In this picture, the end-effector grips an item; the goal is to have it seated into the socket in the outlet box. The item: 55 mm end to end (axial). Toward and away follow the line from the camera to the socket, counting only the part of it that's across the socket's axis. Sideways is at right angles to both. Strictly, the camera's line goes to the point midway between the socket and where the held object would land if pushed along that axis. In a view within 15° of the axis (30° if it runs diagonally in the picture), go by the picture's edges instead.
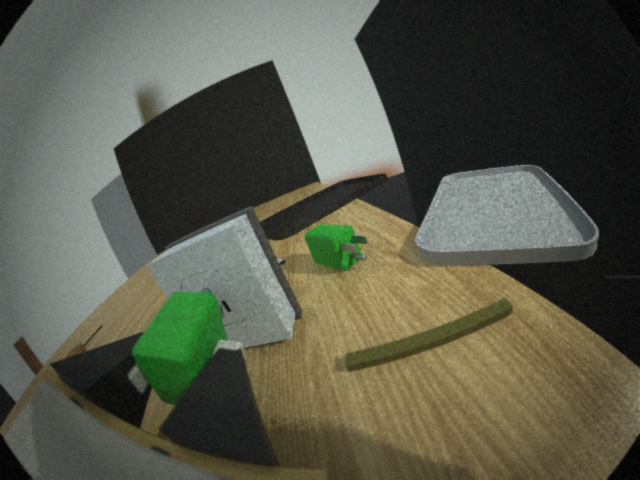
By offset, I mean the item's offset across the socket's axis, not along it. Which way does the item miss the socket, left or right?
left

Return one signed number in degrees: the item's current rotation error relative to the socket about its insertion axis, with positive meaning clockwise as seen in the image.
20

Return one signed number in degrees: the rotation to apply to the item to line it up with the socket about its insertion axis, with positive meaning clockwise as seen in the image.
-20

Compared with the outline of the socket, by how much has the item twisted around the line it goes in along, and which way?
Clockwise, 20°.

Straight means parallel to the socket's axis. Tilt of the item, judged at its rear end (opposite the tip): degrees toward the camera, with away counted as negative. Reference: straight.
7°

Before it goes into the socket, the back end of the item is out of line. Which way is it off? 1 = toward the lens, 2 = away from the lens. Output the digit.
1

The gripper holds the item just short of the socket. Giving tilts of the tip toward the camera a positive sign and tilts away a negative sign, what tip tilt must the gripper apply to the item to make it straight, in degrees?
+7°

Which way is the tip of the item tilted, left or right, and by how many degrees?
Left, 4 degrees
